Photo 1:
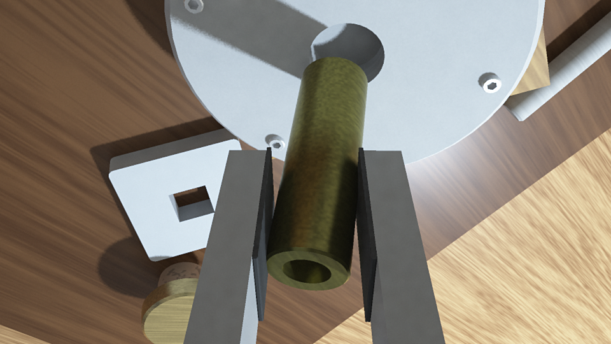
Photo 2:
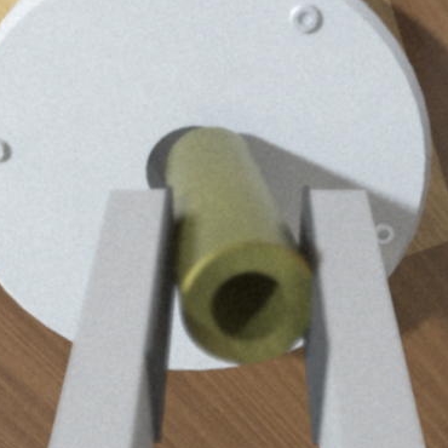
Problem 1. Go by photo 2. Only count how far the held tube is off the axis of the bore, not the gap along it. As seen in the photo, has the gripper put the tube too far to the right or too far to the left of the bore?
It has put it too far to the right.

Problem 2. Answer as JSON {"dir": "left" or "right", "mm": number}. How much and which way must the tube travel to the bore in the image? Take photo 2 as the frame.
{"dir": "left", "mm": 2.8}

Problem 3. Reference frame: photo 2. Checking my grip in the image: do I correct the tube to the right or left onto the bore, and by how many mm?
Left, 2.8 mm

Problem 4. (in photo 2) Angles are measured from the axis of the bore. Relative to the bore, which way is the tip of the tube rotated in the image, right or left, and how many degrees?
Left, 3.7 degrees

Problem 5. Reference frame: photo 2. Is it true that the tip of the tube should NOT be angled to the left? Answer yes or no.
yes

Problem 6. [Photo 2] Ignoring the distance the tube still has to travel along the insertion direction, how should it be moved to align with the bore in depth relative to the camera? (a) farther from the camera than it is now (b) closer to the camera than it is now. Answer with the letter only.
a

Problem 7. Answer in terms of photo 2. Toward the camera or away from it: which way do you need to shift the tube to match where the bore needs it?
Away

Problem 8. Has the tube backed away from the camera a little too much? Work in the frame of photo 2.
No

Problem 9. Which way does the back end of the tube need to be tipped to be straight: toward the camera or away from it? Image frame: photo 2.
The back end needs to be tipped away from the camera.

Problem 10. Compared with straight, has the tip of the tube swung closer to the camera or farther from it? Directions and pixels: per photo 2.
farther

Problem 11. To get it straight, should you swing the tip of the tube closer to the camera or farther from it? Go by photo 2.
closer
